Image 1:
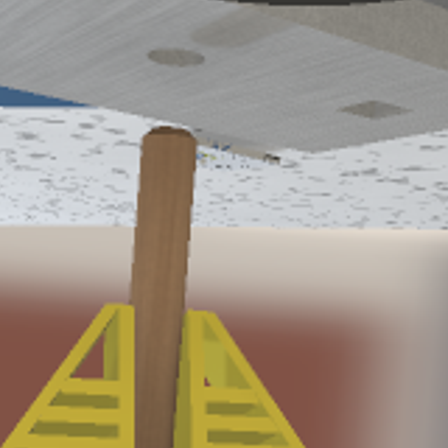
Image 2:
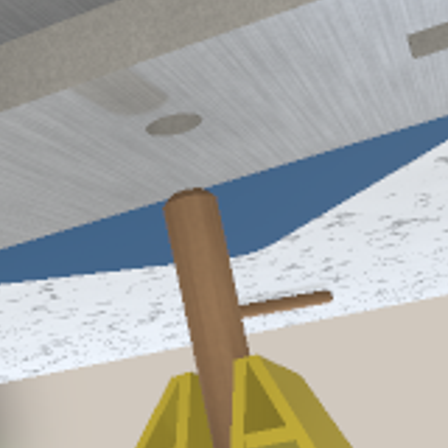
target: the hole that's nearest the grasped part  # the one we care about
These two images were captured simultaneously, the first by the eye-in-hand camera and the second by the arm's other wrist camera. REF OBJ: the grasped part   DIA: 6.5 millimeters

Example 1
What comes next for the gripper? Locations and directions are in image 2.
It's lined up and straight, so guide it straight in.
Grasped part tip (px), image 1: [170, 130]
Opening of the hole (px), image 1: [176, 57]
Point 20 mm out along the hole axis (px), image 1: [162, 231]
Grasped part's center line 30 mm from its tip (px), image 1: [150, 387]
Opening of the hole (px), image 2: [174, 125]
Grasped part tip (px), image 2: [187, 194]
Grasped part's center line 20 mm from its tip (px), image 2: [223, 360]
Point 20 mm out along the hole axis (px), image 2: [209, 290]
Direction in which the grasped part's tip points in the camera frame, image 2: [-0.21, -0.98, 0.00]
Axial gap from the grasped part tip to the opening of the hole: 0.84 cm
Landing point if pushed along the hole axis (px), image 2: [173, 124]
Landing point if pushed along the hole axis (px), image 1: [176, 57]

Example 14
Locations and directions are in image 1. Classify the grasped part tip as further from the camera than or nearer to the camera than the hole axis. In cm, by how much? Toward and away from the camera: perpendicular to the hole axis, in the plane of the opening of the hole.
Nearer, 0.02 cm

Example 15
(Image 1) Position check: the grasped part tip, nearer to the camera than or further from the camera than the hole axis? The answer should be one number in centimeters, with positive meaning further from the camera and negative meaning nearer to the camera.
-0.02
